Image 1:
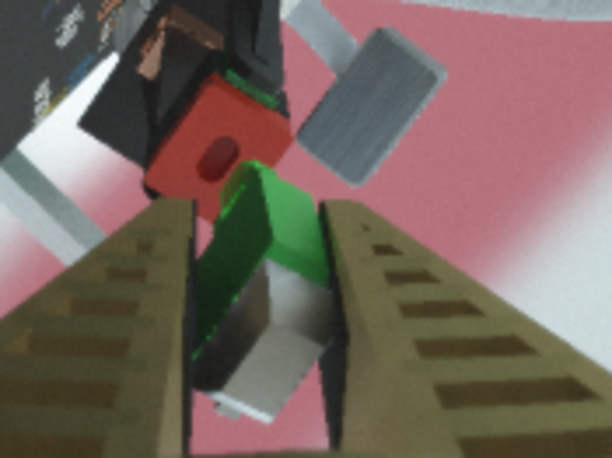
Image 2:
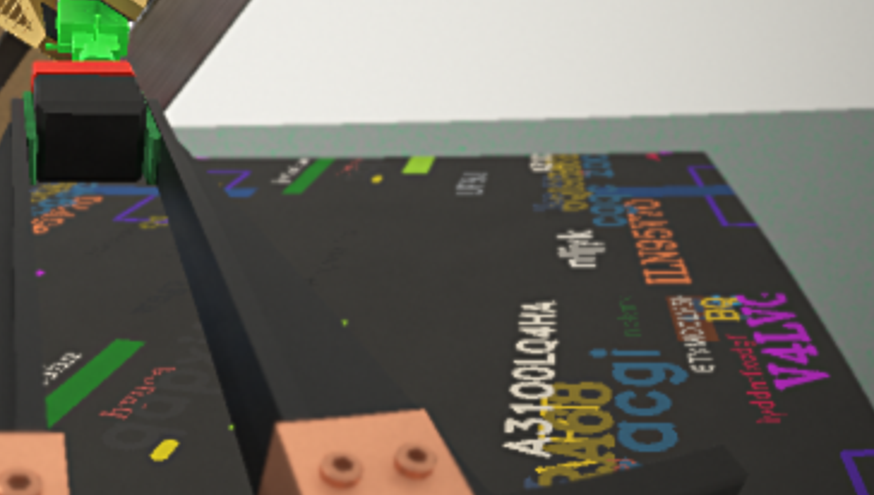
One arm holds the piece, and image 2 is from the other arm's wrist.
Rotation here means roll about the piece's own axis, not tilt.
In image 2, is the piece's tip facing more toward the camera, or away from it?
toward
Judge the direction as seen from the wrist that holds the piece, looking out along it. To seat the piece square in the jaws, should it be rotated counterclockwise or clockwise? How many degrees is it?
counterclockwise, 30°
